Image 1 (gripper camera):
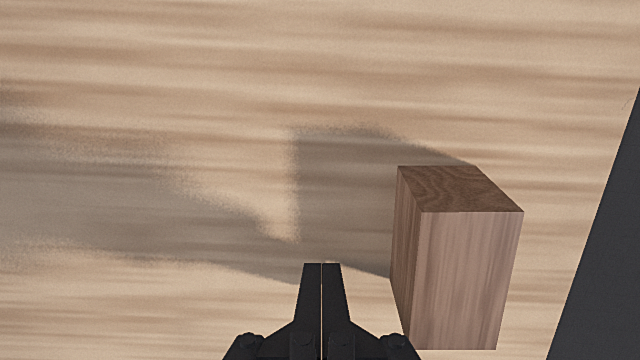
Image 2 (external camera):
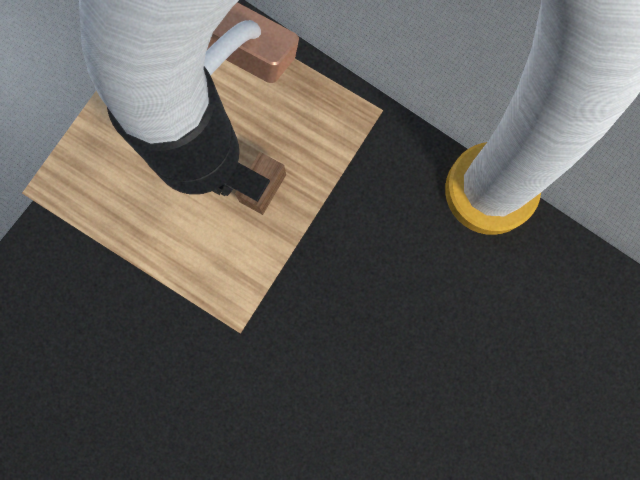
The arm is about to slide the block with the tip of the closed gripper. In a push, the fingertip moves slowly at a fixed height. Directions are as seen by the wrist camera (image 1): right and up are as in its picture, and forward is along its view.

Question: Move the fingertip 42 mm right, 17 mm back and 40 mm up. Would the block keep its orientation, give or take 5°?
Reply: No.

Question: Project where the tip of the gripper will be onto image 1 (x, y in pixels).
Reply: (446, 171)
